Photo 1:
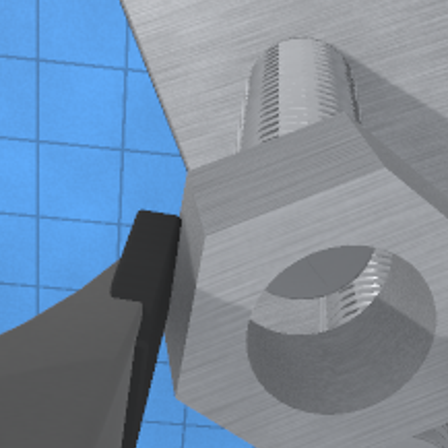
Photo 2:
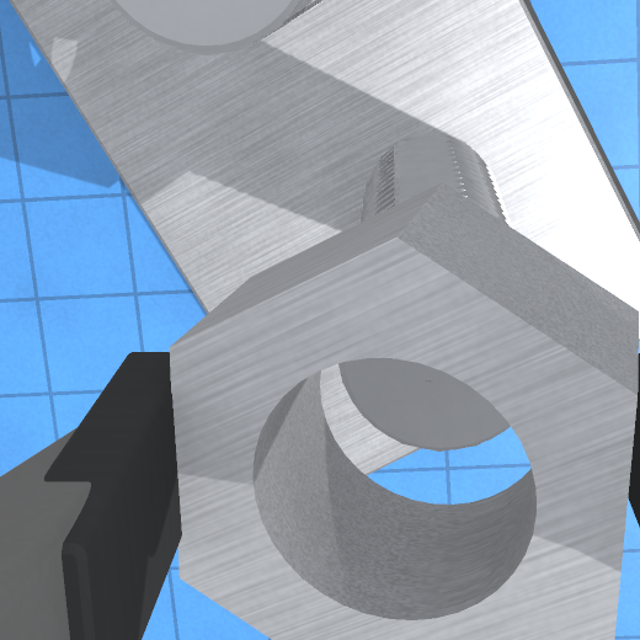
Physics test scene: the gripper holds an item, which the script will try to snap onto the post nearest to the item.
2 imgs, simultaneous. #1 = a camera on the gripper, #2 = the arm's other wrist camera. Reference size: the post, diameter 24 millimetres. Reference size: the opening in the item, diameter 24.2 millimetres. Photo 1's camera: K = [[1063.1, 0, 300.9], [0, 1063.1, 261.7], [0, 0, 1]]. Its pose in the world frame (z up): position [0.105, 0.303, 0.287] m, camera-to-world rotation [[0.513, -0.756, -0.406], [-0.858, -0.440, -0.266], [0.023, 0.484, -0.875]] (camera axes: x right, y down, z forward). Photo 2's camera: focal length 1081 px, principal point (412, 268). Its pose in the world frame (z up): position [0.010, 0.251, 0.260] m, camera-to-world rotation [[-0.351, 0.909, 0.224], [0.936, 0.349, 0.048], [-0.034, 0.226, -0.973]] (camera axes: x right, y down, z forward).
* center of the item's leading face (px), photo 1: (309, 260)
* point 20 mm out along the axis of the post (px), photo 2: (449, 437)
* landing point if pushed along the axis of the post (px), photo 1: (308, 232)

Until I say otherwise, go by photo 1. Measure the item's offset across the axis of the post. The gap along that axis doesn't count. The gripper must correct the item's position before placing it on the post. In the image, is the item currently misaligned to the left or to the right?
To the right

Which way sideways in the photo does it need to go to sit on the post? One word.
left
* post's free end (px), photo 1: (301, 233)

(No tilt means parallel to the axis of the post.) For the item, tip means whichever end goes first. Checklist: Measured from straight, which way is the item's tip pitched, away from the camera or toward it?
The tip is pitched 2° toward the camera.

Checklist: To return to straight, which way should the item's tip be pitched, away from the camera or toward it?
The tip should be pitched 2° away from the camera.
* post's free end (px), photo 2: (443, 357)
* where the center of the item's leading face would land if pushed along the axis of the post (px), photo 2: (433, 360)
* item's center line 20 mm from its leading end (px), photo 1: (342, 331)
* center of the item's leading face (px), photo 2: (435, 396)
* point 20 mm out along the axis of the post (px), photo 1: (301, 293)
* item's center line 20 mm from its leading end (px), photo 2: (392, 491)
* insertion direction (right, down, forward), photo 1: [0.00, -0.42, 0.91]

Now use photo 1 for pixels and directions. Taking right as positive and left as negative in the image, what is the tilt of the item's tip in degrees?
-11°

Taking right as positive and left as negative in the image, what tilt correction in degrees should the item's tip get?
11°
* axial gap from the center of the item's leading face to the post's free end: 10 mm
